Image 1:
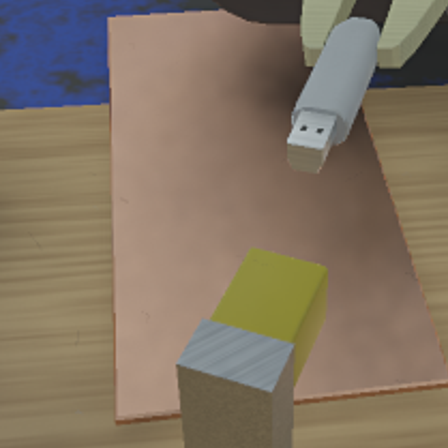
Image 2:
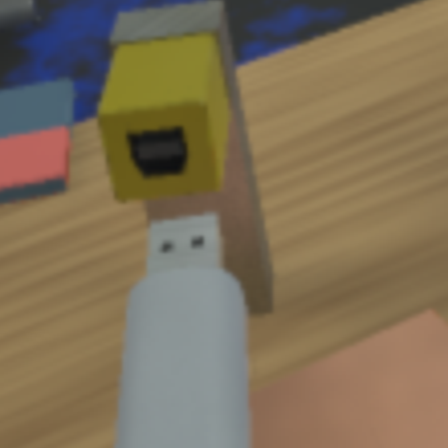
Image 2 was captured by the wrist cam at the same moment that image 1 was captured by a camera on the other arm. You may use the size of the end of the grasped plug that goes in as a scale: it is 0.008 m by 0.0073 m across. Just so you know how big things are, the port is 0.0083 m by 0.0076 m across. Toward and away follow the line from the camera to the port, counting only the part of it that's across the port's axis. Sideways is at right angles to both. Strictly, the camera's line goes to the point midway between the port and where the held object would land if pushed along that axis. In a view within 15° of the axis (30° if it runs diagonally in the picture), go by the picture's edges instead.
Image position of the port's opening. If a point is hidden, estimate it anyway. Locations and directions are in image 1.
[288, 283]

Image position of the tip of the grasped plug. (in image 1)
[304, 159]

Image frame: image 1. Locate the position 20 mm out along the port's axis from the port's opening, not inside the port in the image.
[322, 217]

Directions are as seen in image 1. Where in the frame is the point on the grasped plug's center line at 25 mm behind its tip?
[333, 93]

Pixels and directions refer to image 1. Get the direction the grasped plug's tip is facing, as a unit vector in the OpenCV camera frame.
[-0.26, 0.63, -0.73]

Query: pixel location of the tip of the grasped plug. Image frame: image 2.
[188, 242]

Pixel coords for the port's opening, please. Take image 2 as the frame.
[159, 153]

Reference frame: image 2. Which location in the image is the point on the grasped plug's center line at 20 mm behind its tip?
[185, 351]

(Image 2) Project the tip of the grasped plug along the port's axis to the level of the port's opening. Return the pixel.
[206, 114]

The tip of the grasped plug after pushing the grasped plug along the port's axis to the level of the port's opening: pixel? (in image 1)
[250, 254]

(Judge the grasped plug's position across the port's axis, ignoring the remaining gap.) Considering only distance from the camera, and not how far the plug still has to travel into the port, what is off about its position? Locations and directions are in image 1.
It is too close to the camera

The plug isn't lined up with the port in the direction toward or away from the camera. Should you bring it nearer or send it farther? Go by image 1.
Farther

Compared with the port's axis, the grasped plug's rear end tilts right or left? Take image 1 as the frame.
Left

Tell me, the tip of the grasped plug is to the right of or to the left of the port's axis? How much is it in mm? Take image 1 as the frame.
Left, 9 mm
